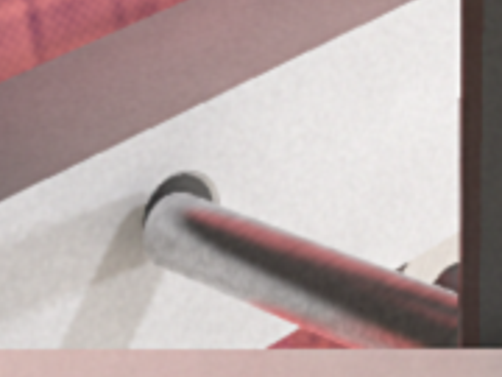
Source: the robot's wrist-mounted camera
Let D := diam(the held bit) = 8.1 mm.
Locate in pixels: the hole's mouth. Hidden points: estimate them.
[182, 216]
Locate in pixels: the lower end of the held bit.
[170, 228]
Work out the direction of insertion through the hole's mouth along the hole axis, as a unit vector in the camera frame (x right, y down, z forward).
[-0.68, -0.25, 0.69]
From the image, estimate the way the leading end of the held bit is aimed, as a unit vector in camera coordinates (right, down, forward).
[-0.71, -0.24, 0.66]
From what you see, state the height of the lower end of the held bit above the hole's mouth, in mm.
2.5 mm
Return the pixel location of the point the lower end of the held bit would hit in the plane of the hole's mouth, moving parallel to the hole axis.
[156, 222]
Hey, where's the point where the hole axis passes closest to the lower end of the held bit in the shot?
[196, 222]
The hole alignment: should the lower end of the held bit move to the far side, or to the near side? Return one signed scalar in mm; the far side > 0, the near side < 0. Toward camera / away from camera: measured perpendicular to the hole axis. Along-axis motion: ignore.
+2.8
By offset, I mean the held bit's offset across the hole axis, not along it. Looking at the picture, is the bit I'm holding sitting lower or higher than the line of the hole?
lower
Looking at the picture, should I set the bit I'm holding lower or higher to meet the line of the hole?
higher
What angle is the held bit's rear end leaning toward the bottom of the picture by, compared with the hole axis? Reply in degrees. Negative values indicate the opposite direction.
-1.2
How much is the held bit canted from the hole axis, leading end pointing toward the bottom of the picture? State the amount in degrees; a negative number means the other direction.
+1.2
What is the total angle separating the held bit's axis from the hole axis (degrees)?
2.3 degrees
